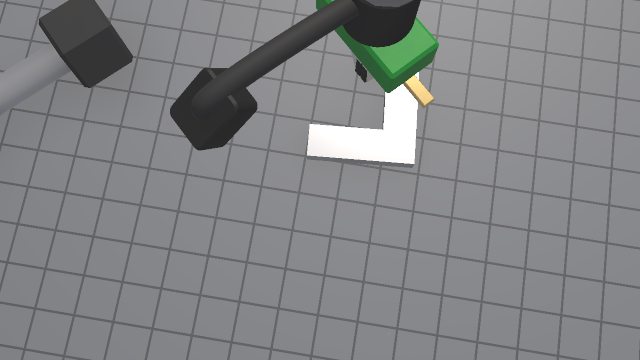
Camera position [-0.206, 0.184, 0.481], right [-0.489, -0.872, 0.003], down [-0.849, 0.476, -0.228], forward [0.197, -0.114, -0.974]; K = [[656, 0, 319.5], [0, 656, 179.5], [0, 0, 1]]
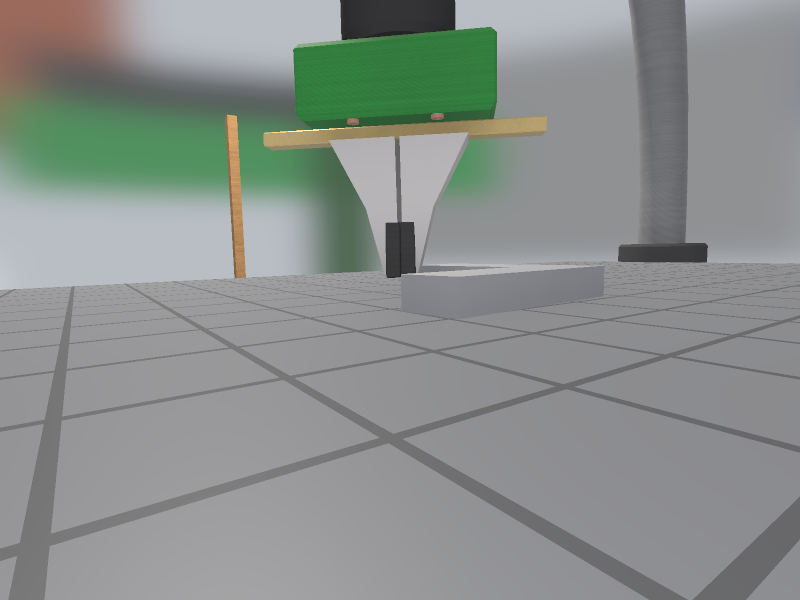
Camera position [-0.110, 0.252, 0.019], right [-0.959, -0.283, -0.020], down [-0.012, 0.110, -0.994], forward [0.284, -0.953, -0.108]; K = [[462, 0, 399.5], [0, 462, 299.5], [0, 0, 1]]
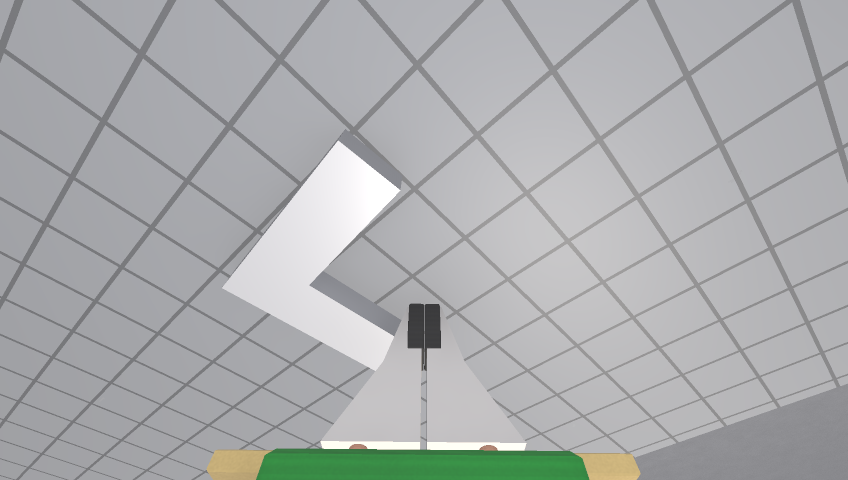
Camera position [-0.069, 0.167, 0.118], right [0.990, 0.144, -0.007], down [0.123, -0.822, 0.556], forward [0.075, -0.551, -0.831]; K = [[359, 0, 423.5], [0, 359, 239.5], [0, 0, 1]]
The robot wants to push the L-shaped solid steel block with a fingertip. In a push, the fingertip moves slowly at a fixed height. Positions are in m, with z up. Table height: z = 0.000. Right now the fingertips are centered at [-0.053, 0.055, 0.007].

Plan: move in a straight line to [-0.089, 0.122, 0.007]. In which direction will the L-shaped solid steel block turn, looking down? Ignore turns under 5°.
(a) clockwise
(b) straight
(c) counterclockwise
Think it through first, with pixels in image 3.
The push goes from [424, 314] to [343, 155].
In image 3, it goes mostly up.
The center of mass is at [326, 275].
The push's line passes right of the center of mass.
Pushing up, right of the center of mass, turns it counterclockwise.
Answer: c

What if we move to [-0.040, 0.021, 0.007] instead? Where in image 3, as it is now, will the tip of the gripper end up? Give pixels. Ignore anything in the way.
[440, 368]

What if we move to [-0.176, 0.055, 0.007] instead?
[123, 281]
